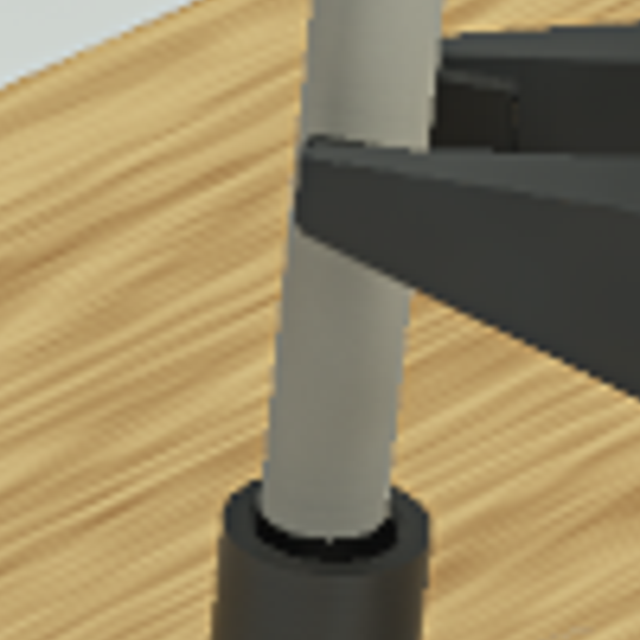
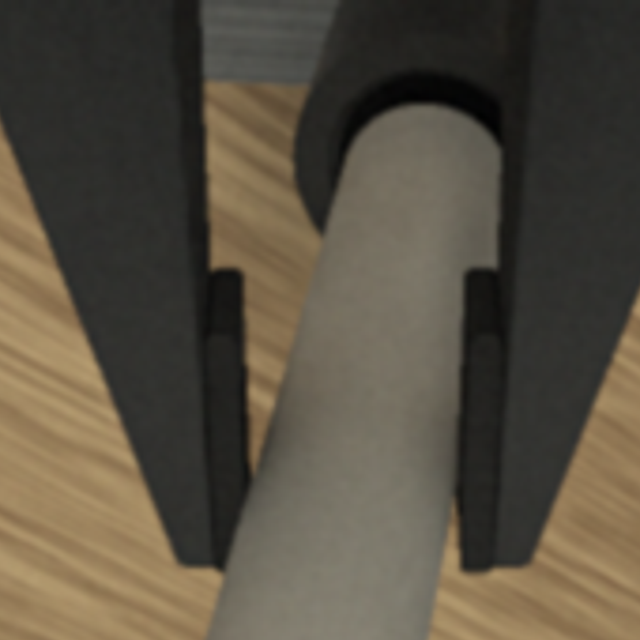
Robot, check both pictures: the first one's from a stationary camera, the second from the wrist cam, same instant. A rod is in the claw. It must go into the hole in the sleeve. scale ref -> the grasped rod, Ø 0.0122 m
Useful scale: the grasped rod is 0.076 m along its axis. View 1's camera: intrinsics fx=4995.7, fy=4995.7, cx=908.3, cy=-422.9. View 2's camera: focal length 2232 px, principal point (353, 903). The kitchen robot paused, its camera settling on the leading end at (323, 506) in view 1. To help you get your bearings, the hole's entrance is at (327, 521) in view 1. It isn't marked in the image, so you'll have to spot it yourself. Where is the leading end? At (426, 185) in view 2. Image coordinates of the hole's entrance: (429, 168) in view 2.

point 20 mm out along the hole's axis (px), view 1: (346, 334)
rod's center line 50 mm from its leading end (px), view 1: (374, 29)
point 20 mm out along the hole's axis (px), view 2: (394, 310)
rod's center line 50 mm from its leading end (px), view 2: (326, 603)
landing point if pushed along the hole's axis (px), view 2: (428, 174)
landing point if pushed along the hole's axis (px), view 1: (322, 520)
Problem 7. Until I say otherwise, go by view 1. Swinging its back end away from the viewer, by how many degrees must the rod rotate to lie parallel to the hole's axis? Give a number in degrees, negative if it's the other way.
0
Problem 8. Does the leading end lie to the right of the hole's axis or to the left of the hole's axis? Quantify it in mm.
left, 0.5 mm
